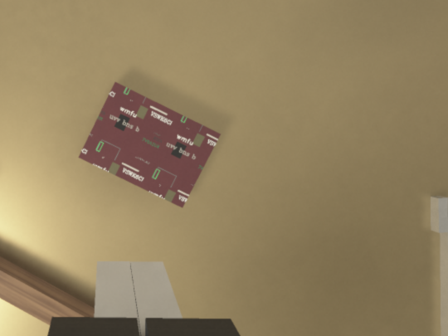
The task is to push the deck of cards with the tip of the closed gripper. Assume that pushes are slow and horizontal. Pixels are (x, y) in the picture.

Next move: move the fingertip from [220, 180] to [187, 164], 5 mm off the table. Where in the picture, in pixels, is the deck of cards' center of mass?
[147, 144]

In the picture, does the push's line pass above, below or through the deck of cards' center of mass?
Through it

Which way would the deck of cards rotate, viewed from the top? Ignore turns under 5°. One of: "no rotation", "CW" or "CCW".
no rotation
